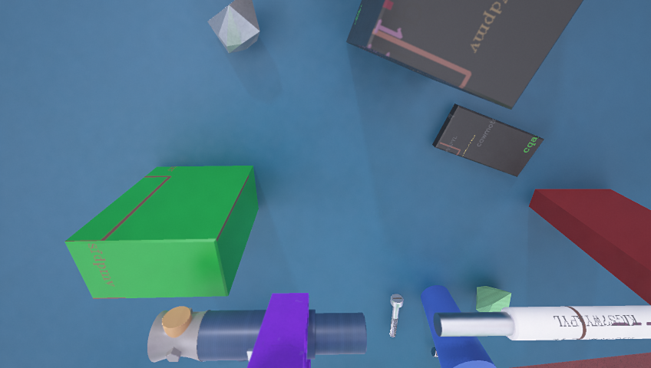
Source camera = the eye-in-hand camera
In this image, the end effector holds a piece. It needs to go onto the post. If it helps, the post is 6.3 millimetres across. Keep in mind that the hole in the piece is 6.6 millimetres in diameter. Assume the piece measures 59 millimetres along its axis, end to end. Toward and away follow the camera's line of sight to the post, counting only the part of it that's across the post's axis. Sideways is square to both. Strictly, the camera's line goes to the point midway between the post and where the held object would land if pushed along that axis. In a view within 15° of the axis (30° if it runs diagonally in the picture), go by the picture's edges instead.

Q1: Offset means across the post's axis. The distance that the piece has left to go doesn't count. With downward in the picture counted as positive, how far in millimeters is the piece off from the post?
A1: +2 mm

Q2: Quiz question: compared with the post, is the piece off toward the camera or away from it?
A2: Away from it

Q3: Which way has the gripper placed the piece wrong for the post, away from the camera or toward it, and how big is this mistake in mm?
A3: Away from the camera, 3 mm.
